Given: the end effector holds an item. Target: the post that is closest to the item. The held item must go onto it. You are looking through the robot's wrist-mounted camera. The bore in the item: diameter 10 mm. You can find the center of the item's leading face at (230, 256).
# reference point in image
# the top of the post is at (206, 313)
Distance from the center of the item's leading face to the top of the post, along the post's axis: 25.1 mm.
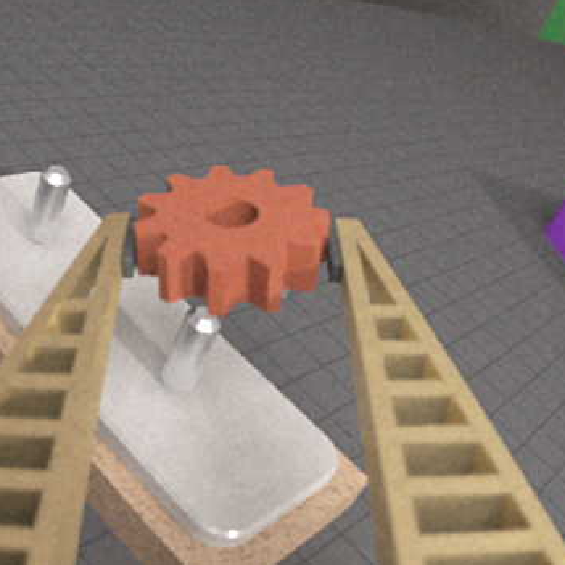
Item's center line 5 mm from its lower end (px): (230, 234)
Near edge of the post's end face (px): (203, 319)
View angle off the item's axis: 55°
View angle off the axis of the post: 54°
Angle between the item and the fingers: 90°
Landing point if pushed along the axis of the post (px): (187, 352)
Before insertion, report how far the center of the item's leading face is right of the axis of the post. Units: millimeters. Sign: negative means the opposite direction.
-0.2
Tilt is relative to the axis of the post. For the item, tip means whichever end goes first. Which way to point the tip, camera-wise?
Toward the camera.
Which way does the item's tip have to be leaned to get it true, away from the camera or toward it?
Toward
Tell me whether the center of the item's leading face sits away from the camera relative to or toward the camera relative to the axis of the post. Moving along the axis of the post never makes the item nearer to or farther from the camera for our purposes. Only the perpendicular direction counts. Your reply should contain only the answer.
Toward
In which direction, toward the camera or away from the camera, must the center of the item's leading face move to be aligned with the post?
Away
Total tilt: 20°
